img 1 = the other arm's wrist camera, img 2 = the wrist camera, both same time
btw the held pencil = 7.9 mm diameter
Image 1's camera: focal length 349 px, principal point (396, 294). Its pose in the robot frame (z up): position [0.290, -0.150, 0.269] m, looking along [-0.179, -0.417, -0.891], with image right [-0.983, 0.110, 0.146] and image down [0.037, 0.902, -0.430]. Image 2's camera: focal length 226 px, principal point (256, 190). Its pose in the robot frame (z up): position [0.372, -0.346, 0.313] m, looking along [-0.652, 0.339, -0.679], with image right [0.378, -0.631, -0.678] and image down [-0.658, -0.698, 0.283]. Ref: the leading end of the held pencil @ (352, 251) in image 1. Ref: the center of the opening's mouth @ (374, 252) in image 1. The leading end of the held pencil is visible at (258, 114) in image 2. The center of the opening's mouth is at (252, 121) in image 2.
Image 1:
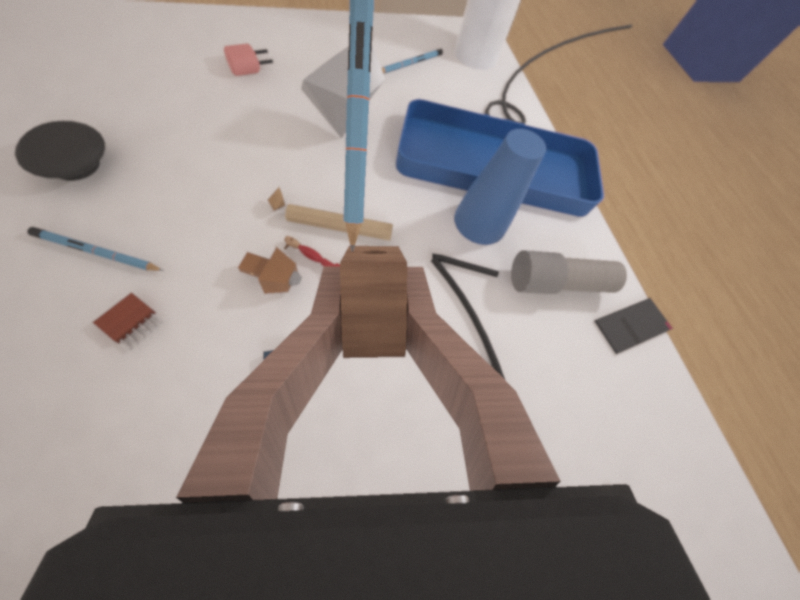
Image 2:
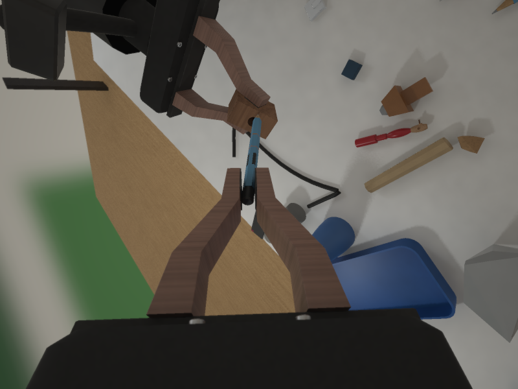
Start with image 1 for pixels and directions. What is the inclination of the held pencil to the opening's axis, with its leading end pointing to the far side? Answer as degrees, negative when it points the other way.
4.8

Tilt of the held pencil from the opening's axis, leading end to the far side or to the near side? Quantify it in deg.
Far side, 4.8°

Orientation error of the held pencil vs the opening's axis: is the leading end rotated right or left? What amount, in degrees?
Left, 3.5°

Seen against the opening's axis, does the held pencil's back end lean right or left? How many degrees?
Right, 3.5°

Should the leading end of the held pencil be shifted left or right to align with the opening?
Right

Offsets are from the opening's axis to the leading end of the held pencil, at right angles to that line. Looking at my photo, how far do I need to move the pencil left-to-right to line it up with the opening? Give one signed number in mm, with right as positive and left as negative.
+9.0 mm
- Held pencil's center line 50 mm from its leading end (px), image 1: (357, 113)
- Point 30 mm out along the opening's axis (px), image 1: (374, 173)
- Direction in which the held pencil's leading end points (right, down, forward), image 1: [-0.08, 0.94, 0.34]
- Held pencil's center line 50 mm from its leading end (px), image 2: (254, 145)
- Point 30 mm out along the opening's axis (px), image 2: (253, 139)
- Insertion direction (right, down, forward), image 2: [-0.04, -0.71, 0.70]
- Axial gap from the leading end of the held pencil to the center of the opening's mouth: 0.2 mm
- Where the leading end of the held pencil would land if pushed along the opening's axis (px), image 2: (258, 114)
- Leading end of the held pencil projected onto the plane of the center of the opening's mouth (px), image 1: (352, 252)

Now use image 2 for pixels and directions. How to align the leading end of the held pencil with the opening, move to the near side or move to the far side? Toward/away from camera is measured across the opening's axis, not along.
Far side

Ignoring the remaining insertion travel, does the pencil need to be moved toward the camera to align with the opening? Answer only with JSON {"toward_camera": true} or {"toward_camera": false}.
{"toward_camera": false}
